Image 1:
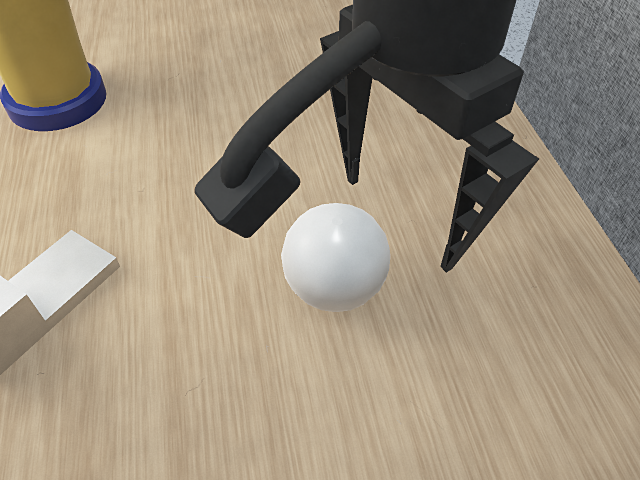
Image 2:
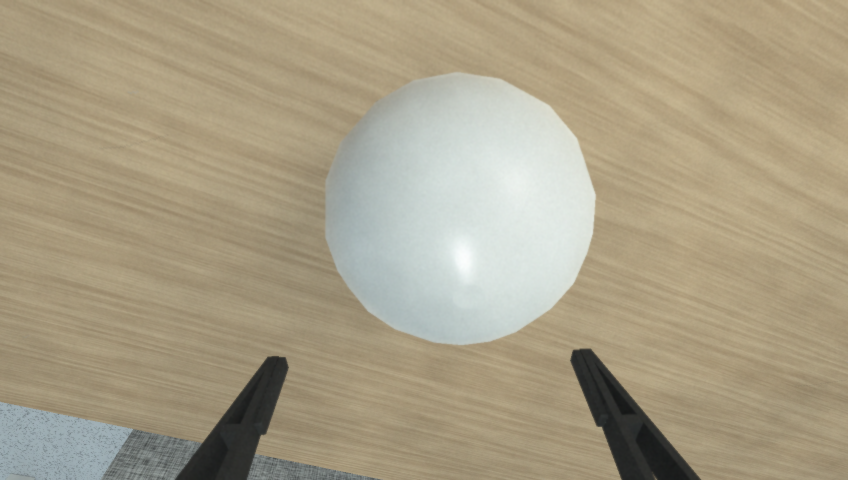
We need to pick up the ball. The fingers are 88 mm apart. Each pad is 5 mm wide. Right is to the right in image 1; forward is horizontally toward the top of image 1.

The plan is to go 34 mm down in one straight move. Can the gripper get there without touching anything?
Yes
